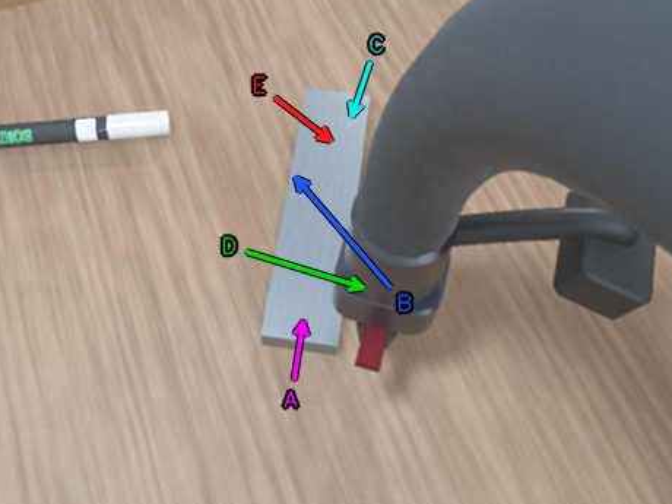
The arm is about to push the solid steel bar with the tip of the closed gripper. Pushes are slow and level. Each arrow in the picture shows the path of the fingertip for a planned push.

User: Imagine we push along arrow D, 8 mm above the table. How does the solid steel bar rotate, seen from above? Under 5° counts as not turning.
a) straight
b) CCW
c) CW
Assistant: b
